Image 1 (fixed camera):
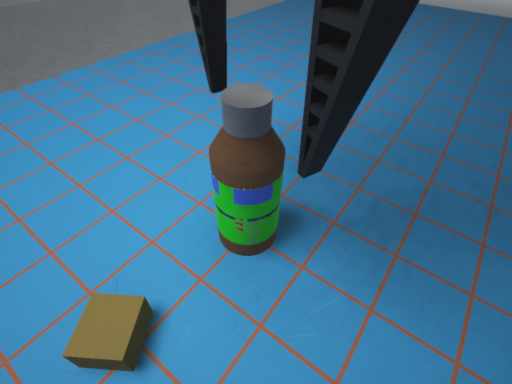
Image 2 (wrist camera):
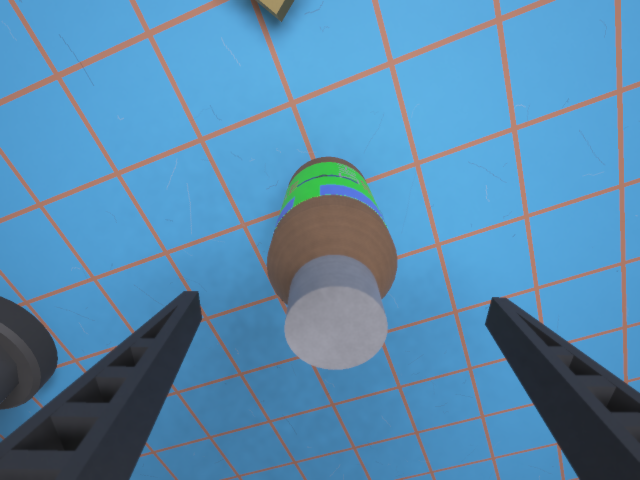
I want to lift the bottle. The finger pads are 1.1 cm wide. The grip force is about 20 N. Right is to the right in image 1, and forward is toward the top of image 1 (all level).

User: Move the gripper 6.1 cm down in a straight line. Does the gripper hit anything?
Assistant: No
